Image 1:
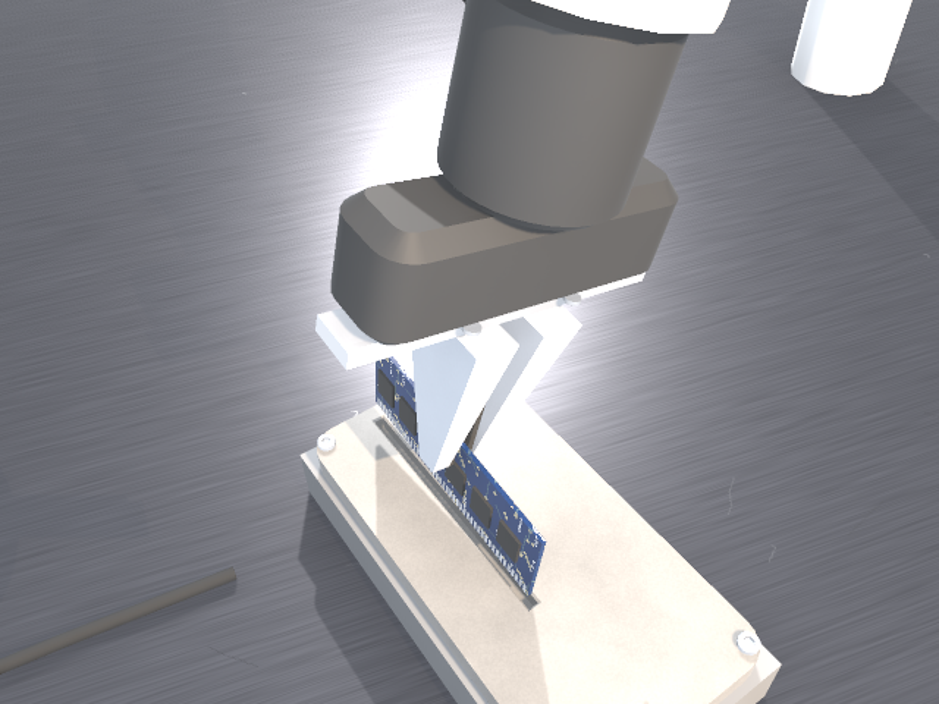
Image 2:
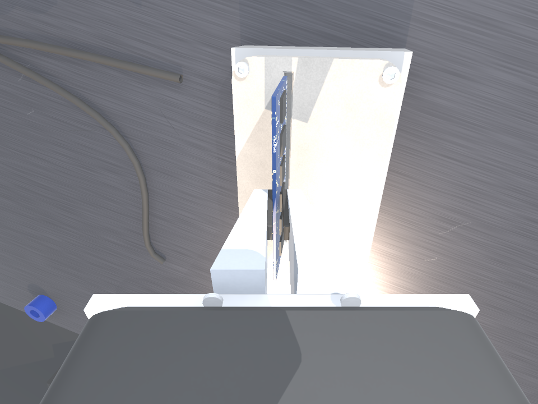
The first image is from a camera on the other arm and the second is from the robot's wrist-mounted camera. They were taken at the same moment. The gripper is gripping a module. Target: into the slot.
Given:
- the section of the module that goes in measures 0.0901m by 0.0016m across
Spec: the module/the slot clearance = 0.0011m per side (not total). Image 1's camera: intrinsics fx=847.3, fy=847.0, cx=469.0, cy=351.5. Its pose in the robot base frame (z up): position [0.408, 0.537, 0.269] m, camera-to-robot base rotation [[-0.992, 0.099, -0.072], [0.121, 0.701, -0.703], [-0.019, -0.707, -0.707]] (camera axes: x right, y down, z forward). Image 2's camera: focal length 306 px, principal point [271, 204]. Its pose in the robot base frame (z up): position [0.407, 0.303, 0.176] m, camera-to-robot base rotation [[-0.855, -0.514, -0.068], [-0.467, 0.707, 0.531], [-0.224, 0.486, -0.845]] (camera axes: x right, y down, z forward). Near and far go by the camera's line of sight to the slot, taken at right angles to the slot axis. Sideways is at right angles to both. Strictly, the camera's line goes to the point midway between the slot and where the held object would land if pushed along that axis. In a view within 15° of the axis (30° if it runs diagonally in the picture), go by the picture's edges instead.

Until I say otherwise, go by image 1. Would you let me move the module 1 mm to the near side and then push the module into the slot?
Not yet. Swing the module's tail end 6° left and 2° to the far side, pivoting on its leading end. Then make that move, and slide it straight in.
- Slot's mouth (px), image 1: [448, 503]
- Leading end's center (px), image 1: [447, 489]
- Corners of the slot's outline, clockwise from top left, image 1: [374, 421], [383, 417], [537, 601], [528, 607]
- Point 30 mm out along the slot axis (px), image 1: [445, 447]
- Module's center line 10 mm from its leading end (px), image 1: [449, 472]
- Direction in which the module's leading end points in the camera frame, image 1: [-0.08, 0.68, 0.73]
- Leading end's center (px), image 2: [284, 171]
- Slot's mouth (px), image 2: [285, 169]
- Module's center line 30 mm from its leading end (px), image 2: [274, 205]
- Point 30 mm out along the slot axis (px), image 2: [272, 196]
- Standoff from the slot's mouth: 6 mm
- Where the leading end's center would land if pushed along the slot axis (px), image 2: [286, 167]
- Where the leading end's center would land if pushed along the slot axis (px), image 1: [447, 499]
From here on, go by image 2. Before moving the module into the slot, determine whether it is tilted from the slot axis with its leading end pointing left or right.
Left
